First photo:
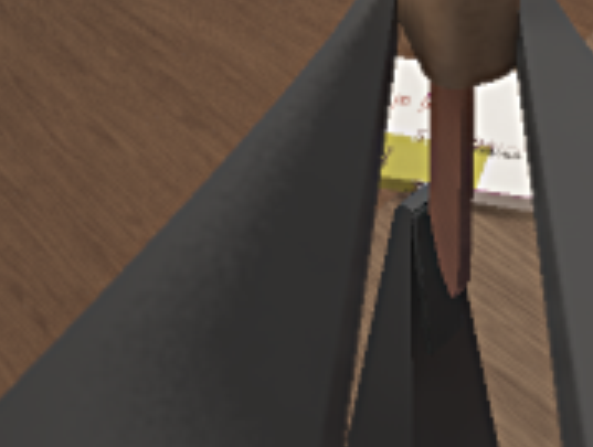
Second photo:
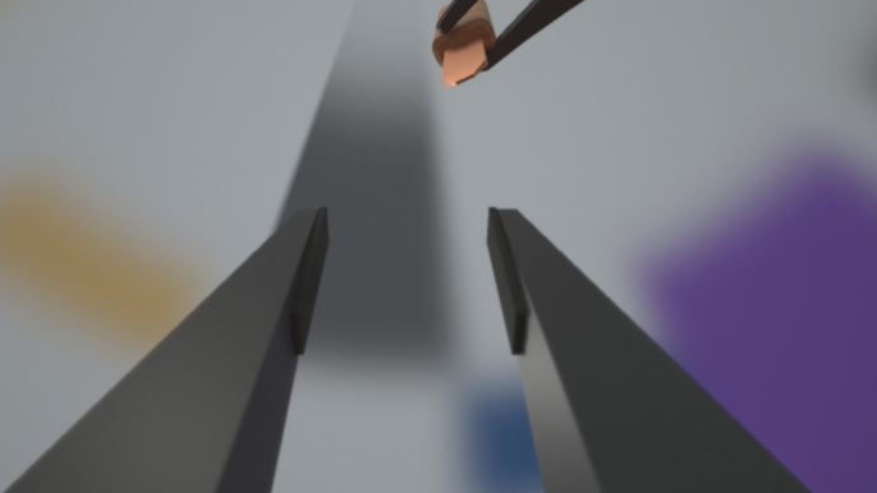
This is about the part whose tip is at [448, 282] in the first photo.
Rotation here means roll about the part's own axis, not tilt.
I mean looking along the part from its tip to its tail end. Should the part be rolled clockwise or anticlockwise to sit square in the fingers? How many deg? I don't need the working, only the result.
19 degrees anticlockwise
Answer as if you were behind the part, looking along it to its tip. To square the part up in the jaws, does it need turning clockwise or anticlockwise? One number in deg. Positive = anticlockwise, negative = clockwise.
-19
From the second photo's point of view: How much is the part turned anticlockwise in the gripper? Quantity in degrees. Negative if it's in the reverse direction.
-19
